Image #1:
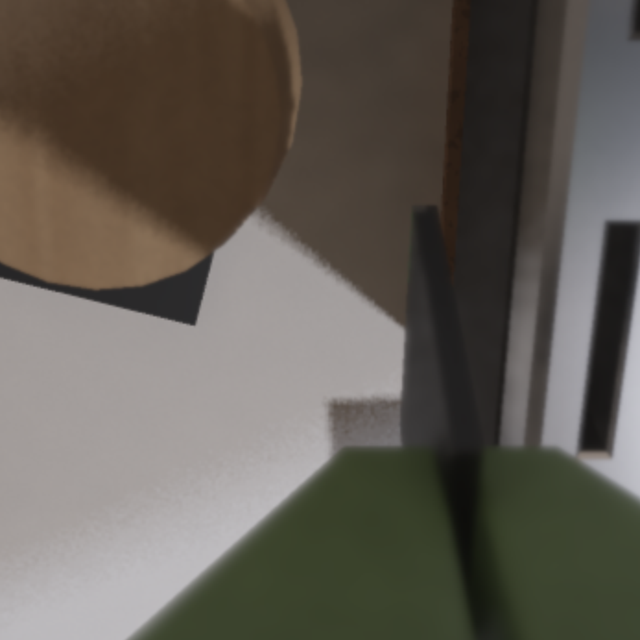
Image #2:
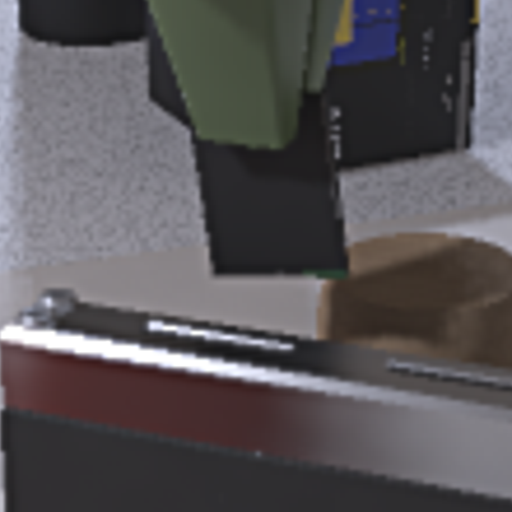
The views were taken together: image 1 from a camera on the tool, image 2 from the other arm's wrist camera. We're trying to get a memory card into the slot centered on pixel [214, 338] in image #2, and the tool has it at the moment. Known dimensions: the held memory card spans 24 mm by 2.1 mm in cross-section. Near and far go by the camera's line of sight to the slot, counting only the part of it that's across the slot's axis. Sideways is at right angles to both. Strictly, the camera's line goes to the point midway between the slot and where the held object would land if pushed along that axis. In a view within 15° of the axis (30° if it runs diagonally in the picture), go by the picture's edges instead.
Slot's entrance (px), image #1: [608, 346]
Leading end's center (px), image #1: [416, 321]
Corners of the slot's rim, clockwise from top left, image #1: [610, 225], [639, 225], [607, 454], [581, 454]
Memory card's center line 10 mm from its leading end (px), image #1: [426, 388]
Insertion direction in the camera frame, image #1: [0.00, -0.47, 0.88]
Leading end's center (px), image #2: [280, 276]
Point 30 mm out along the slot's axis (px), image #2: [214, 165]
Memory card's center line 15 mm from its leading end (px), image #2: [269, 192]
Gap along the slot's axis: 4.0 mm
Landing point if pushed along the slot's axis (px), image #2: [280, 297]
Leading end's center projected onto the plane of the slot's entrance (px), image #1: [413, 302]
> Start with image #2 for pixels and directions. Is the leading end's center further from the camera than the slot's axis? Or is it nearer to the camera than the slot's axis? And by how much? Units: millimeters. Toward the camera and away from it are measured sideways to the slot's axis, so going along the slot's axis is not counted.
16.1 mm further
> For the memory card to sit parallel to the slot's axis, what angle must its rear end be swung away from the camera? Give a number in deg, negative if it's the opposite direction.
-3
